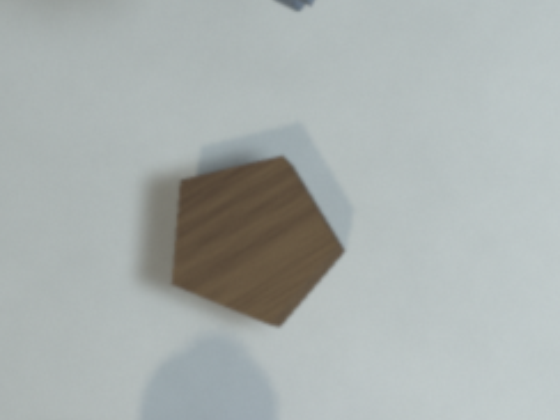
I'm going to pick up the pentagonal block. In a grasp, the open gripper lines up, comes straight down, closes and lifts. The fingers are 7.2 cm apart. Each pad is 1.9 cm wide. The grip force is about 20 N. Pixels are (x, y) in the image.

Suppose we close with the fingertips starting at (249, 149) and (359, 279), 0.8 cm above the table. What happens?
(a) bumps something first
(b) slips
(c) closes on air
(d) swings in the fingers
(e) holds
e
